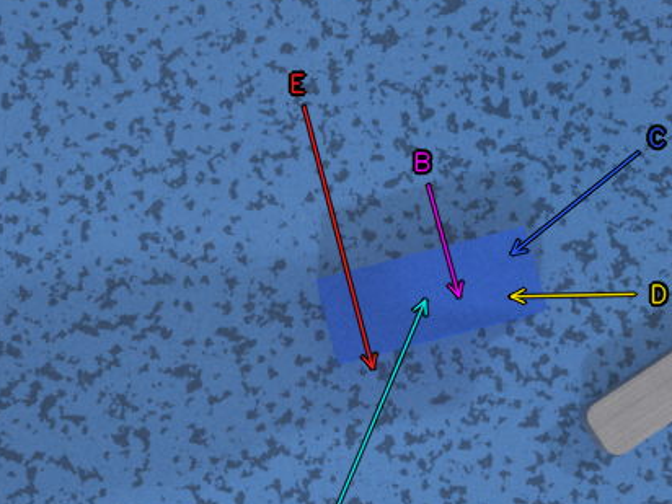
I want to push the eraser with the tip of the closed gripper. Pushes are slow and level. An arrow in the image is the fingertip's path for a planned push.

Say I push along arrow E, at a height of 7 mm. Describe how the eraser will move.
It slides, and turns counterclockwise by about 45° (seen from above).
